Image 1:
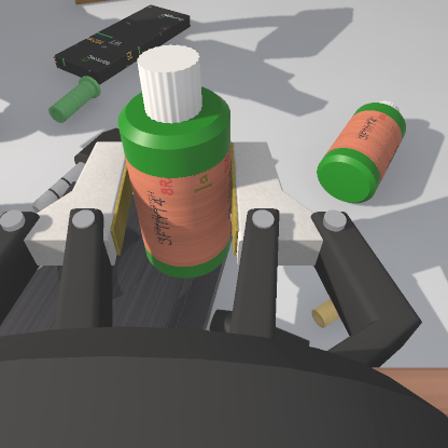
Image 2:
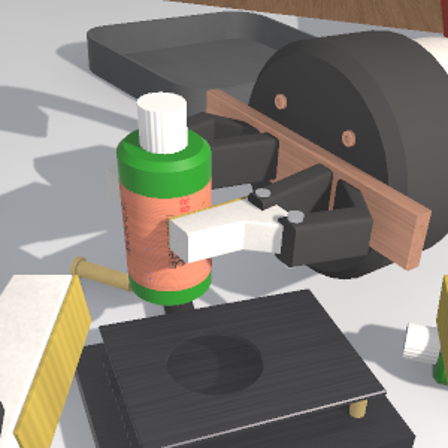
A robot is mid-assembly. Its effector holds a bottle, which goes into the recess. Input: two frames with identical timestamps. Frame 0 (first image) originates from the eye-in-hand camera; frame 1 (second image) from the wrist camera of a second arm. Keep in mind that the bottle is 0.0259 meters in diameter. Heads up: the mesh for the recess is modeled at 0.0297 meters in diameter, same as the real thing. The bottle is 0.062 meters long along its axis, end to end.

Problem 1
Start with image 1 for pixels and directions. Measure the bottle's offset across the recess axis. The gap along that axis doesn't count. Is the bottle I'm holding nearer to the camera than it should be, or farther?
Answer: It's nearer than it should be.
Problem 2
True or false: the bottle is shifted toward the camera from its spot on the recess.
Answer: True
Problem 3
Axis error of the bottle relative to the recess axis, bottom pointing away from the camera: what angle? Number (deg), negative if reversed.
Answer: -4
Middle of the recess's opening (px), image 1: [103, 259]
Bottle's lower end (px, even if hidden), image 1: [188, 245]
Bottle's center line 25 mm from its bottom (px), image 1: [182, 186]
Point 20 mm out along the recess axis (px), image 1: [91, 222]
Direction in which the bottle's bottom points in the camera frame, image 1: [0.03, 0.77, 0.63]
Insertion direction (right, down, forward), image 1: [0.00, 0.73, 0.68]
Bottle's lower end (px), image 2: [171, 284]
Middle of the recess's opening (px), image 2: [215, 361]
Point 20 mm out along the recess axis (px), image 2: [217, 309]
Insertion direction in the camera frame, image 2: [-0.11, 0.81, 0.58]
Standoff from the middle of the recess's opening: 11.2 mm
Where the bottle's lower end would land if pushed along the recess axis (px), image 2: [171, 311]
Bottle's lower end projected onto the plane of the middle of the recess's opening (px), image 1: [189, 265]
